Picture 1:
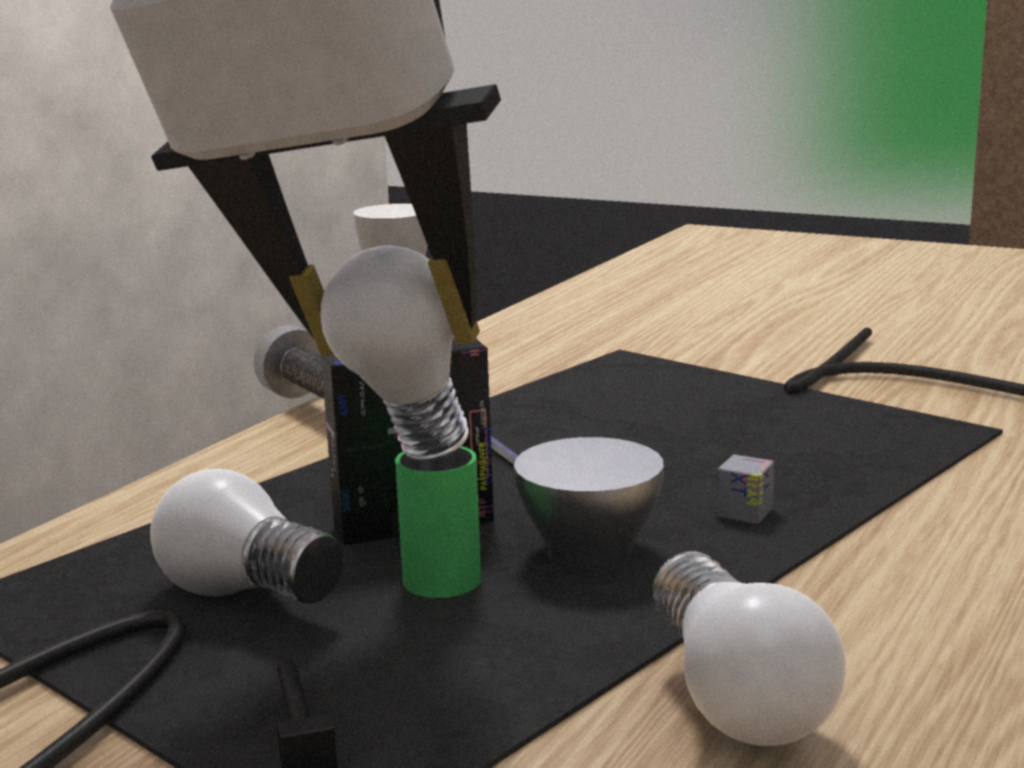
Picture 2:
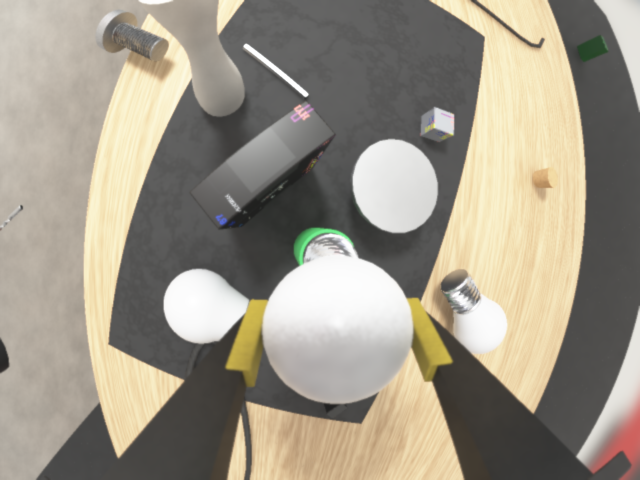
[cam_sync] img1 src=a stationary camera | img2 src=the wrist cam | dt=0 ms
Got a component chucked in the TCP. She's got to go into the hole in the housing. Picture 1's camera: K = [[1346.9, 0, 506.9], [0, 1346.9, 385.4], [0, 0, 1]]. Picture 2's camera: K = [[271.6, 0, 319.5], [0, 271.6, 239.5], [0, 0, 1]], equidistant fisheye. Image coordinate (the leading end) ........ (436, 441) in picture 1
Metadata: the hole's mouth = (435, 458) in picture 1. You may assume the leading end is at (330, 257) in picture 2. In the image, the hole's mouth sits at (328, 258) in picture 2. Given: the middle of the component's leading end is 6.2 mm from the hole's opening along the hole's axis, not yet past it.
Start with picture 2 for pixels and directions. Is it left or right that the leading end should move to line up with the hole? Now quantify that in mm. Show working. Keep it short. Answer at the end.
Leading end at (330, 257), hole at (328, 258)
Gap along the axis ≈ 6.2 mm
Pushed straight in, it lands at (328, 255)
Its miss has a component of 0.2 px right
Scale that way ≈ 1.89 px/mm
Offset = 0.2 / 1.89 = 0.1 mm
Final answer: left, 0.1 mm
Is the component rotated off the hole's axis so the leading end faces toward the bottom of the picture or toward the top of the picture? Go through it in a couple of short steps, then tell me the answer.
Leading end at (330, 257)
50 mm back along its center line: (336, 319)
If it were straight, that would be at (361, 276)
The difference has a component of 43.9 px toward the bottom of the picture
At about 2.94 px/mm, that's 43.9 / 2.94 = 14.9 mm
Its back end leans asin(14.9 / 50) = 17° that way, so its leading end points toward the top of the picture
Final answer: up
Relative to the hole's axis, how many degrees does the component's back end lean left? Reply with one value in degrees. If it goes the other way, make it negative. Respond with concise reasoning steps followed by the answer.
Leading end at (330, 257)
50 mm back along its center line: (336, 319)
If it were straight, that would be at (361, 276)
The difference has a component of 21.5 px left
At about 2.97 px/mm, that's 21.5 / 2.97 = 7.2 mm
Its back end leans asin(7.2 / 50) = 8° that way, so its leading end points right
Final answer: 8
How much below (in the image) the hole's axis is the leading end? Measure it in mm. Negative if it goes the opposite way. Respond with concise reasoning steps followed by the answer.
Leading end at (330, 257), hole at (328, 258)
Gap along the axis ≈ 6.2 mm
Pushed straight in, it lands at (328, 255)
Its miss has a component of 2.5 px toward the top of the picture
Scale that way ≈ 1.91 px/mm
Offset = 2.5 / 1.91 = 1.3 mm
Final answer: -1.3
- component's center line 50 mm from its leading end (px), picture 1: (393, 326)
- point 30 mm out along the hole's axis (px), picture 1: (431, 380)
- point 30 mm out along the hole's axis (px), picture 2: (341, 267)
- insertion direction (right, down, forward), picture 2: [-0.16, -0.06, 0.99]
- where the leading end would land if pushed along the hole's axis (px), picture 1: (437, 456)
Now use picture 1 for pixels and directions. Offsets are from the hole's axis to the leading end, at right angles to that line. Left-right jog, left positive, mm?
0.6 mm
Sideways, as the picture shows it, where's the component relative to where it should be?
Too far right
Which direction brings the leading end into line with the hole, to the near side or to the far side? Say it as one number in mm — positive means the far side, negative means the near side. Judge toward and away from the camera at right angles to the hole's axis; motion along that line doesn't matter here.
-1.1
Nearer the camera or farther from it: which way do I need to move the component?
Nearer the camera.
